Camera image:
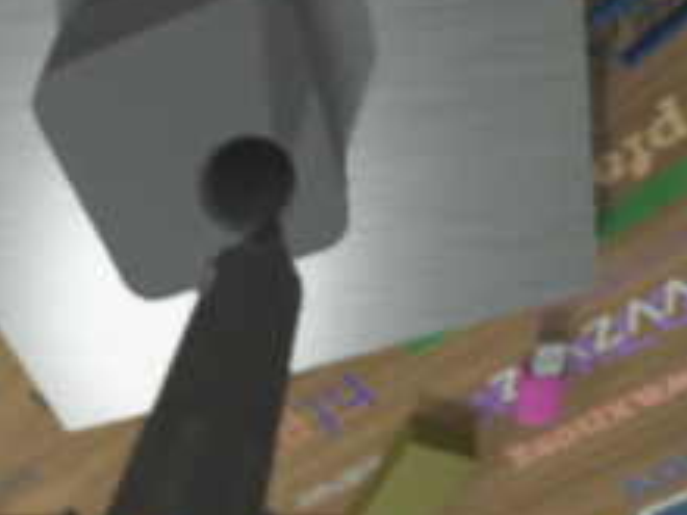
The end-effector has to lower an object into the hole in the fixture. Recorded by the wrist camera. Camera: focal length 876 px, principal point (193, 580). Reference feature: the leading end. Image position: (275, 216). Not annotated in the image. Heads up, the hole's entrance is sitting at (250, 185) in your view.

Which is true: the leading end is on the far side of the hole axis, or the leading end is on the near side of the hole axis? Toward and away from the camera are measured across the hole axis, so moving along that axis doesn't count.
Far side

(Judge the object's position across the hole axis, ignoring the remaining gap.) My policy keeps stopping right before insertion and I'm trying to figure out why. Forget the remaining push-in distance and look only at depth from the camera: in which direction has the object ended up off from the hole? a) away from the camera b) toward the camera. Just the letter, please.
a

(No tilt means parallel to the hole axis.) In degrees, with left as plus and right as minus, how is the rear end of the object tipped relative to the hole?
+5°

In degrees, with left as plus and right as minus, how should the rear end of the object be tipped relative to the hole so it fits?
-5°

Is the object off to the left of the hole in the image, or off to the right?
It's off to the right.

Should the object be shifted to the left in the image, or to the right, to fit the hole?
It should be shifted to the left.

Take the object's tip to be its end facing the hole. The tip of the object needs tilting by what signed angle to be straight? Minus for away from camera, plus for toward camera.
+12°
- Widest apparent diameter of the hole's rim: 92 px
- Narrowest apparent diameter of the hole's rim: 88 px
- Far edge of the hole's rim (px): (248, 228)
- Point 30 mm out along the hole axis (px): (245, 265)
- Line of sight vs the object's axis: 19 degrees
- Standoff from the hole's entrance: 7.3 mm
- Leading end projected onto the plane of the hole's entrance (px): (275, 198)
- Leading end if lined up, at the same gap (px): (249, 203)
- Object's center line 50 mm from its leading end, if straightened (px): (270, 368)
